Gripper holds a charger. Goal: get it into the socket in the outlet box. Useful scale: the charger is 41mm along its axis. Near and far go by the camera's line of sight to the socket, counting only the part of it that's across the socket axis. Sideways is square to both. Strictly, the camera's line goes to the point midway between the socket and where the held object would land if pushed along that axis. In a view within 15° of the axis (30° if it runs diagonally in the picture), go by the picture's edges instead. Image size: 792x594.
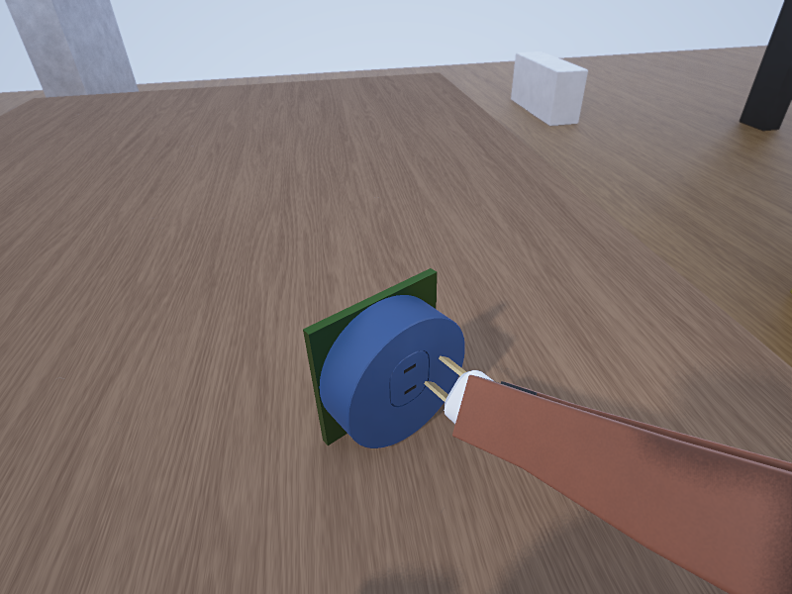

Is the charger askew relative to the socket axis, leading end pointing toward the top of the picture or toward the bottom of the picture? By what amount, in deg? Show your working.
Leading end at (435, 370)
10 mm back along its center line: (451, 383)
If it were straight, that would be at (452, 382)
The difference has a component of 0.6 px toward the bottom of the picture
At about 2.39 px/mm, that's 0.6 / 2.39 = 0.3 mm
Its tail end leans asin(0.3 / 10) = 2° that way, so its leading end points toward the top of the picture
Final answer: up, 2°

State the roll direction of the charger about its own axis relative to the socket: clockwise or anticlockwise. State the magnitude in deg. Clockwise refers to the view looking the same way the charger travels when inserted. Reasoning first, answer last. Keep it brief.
Across its leading end, its midline runs from (427, 384) to (443, 356)
Matched to the socket, that would run from (435, 381) to (436, 358)
So it's rolled about 39° clockwise
Final answer: clockwise, 39°

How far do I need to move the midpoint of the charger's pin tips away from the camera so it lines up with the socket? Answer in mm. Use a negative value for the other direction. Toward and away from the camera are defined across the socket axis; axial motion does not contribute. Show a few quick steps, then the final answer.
Leading end at (435, 370), socket at (410, 379)
Gap along the axis ≈ 4.8 mm
Pushed straight in, it lands at (428, 364)
Its miss has a component of 5.0 px further from the camera
Scale that way ≈ 1.25 px/mm
Offset = 5.0 / 1.25 = 4.0 mm
Final answer: -4.0

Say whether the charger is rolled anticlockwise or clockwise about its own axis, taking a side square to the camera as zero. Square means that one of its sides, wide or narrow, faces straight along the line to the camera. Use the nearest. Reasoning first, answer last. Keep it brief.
Across its leading end, its midline runs from (427, 384) to (443, 356)
Square to the camera, that would run from (425, 383) to (446, 357)
So it's rolled about 16° anticlockwise
Final answer: anticlockwise

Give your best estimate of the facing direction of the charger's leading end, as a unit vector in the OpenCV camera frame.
[-0.61, -0.45, 0.66]

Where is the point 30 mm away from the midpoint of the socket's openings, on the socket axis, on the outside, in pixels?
(459, 421)

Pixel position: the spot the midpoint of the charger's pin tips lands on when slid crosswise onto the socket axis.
(417, 385)
